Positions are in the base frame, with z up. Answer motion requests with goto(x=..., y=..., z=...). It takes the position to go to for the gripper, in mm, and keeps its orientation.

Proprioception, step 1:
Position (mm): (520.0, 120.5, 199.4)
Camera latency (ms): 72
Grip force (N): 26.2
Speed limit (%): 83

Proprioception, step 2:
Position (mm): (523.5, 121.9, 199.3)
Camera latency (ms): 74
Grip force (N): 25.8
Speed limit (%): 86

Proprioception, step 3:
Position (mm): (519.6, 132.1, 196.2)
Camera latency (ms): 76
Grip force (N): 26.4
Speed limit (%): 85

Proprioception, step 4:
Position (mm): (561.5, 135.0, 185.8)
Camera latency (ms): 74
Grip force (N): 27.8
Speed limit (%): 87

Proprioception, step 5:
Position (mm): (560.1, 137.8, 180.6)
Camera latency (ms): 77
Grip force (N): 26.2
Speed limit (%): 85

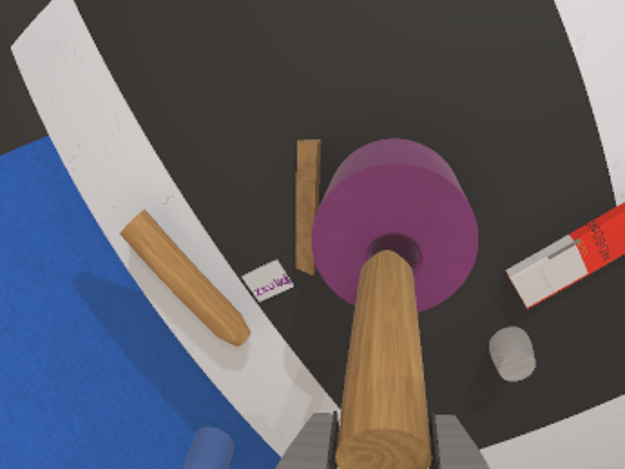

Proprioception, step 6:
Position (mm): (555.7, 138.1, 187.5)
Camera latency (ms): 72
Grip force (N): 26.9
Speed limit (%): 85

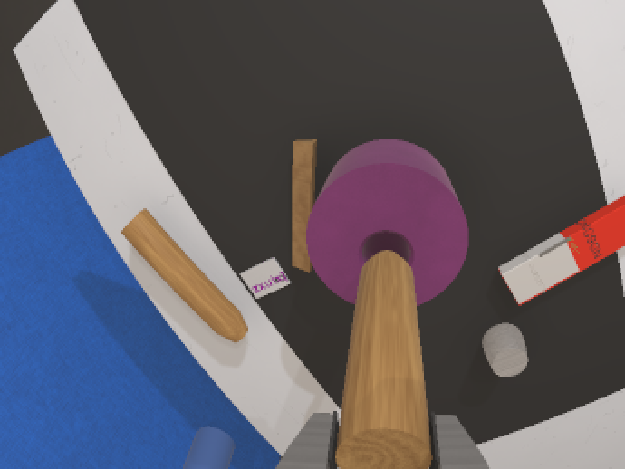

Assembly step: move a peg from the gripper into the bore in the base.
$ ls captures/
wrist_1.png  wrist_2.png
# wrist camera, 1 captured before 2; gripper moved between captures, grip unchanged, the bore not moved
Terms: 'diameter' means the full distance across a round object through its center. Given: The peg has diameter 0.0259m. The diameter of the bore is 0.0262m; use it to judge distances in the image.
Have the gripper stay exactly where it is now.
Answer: goto(x=555.7, y=138.1, z=187.5)
